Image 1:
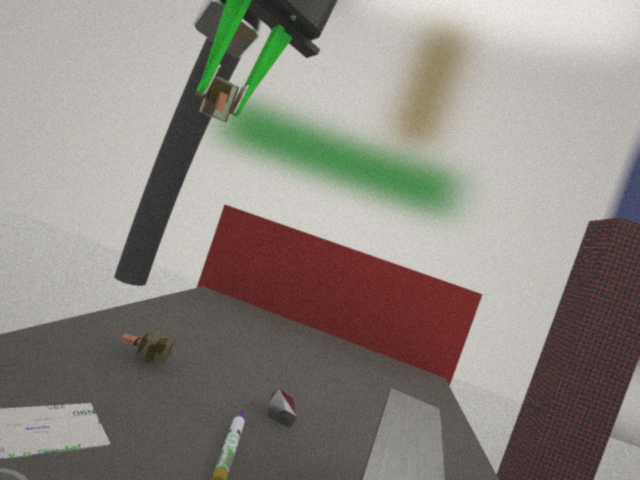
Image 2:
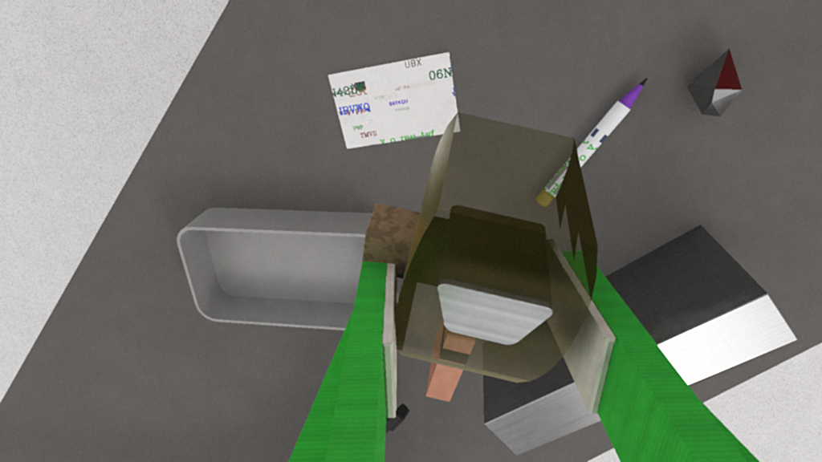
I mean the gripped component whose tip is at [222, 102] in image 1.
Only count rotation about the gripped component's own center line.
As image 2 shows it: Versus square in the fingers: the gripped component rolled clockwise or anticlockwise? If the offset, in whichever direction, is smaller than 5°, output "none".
clockwise
